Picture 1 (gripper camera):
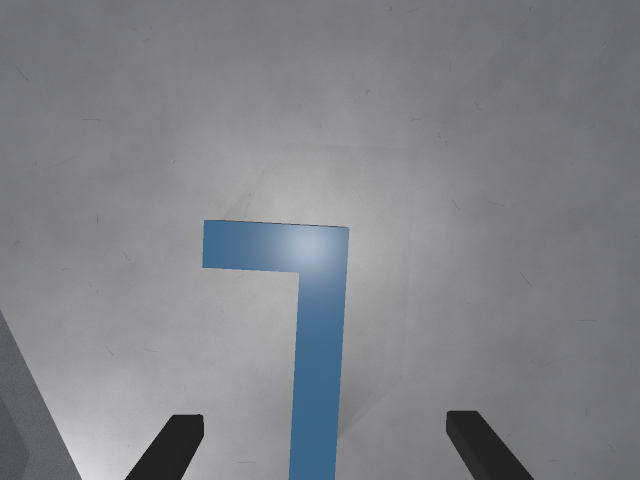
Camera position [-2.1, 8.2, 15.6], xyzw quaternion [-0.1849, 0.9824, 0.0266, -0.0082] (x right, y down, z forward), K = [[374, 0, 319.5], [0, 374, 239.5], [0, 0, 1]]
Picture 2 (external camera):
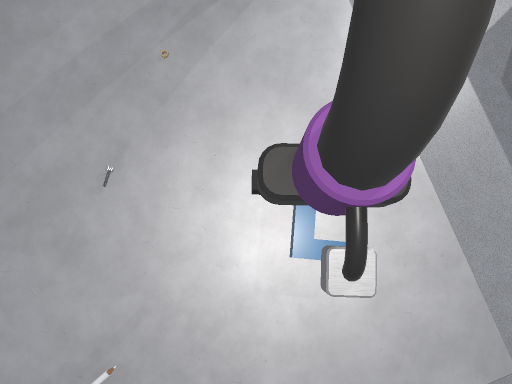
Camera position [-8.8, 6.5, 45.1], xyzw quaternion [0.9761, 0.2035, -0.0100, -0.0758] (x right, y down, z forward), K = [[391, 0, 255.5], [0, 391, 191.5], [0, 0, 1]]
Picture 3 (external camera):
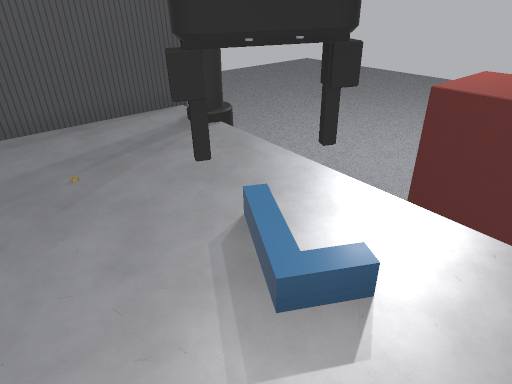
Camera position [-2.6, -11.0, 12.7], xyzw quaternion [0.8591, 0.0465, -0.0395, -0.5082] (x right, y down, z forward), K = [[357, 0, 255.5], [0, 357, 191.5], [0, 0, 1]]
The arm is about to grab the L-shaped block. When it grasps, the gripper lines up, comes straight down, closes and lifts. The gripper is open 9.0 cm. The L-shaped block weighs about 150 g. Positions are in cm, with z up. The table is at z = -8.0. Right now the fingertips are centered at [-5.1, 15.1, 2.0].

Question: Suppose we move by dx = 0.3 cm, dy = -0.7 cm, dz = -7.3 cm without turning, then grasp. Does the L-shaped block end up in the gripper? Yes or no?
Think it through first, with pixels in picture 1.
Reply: Open fingertips: [243, 341] and [401, 339]
Their height above the table: 2.7 cm
Way in: clear.
The fingers overlap it by 0.6 cm from their tips.
Width at the pads: 2.5 cm
Once gripped, the pads press on it head-on.
Weight: about 150 g
Center of mass: [302, 318], 1.3 cm horizontally from the middle of where it's gripped
The pads can hold that.
Answer: Yes
